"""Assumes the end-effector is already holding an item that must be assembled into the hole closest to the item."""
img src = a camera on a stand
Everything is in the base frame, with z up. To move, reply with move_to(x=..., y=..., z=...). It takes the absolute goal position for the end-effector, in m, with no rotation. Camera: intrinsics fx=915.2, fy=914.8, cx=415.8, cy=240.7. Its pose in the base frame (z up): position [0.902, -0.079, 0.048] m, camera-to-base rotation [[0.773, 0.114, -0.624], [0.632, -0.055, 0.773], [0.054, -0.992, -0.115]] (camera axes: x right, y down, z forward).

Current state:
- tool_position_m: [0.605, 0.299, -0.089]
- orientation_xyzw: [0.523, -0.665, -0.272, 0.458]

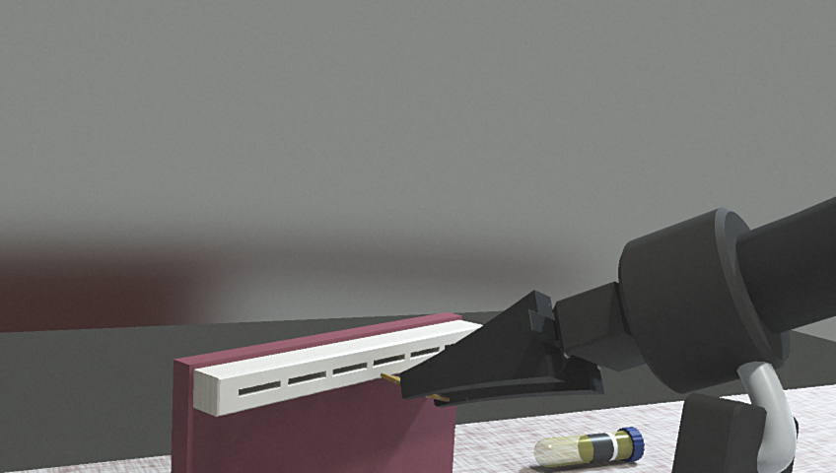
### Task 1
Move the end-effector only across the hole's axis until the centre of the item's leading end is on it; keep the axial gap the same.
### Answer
move_to(x=0.605, y=0.300, z=-0.080)

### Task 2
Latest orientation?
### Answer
[0.523, -0.665, -0.272, 0.458]
